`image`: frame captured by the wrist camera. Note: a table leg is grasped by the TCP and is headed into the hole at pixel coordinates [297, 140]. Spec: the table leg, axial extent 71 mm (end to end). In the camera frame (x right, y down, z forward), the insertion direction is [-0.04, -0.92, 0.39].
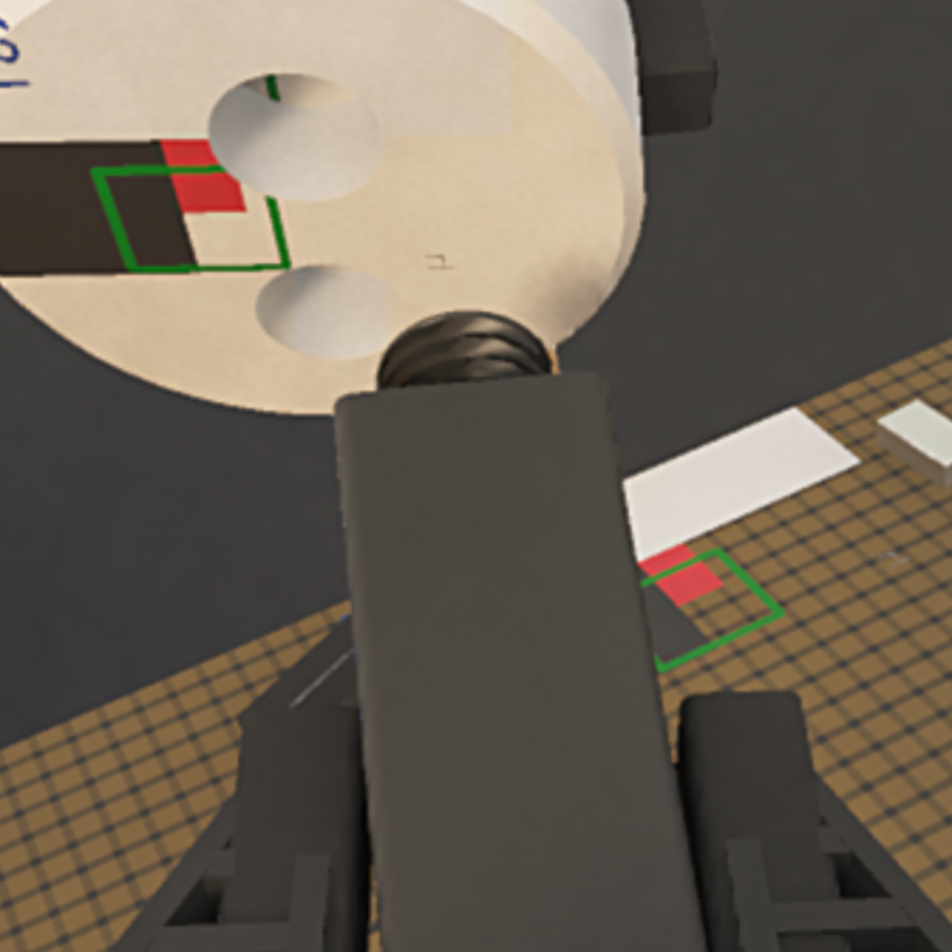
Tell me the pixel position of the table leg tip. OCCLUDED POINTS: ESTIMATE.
(463, 375)
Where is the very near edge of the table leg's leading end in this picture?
(467, 310)
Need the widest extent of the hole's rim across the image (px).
179
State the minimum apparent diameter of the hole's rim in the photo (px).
126
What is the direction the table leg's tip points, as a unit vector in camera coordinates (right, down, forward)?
[-0.13, -0.82, 0.56]
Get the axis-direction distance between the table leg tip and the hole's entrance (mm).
27.9
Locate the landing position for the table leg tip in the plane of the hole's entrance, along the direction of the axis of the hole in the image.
(460, 130)
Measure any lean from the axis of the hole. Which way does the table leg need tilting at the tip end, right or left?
Right
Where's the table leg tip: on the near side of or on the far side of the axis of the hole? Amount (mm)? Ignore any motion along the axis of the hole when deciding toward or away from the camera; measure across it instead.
2.7 mm to the near side
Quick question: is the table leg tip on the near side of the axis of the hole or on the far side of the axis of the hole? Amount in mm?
2.7 mm to the near side
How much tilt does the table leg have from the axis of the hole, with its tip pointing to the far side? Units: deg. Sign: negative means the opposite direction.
12.0
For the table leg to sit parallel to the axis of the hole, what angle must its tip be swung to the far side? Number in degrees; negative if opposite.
-12.0
